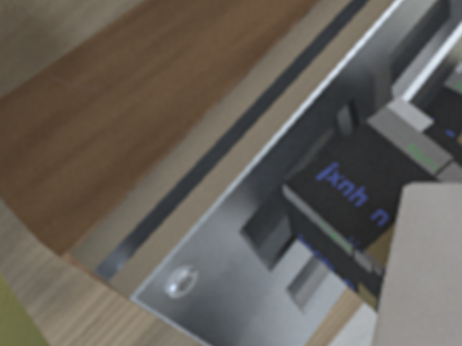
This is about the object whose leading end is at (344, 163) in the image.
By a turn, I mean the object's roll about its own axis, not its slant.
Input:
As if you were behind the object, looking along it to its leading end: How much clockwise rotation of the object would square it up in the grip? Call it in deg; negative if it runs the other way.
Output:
-9.8
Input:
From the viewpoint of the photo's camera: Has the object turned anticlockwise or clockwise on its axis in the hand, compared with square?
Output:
clockwise
